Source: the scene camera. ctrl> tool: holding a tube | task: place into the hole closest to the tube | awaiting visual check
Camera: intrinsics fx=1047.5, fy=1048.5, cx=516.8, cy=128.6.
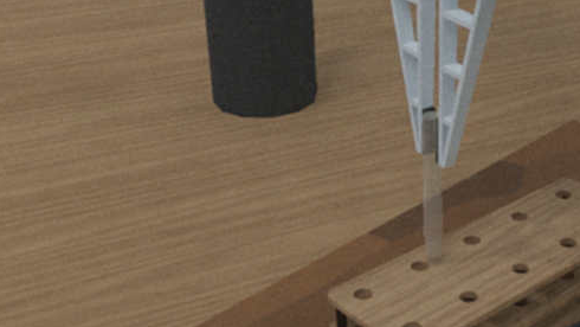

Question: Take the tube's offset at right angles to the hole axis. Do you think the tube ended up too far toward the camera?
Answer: No
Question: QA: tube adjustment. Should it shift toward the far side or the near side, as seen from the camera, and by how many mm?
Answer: Near side, 4.0 mm
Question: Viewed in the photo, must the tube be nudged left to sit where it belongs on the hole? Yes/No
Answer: Yes
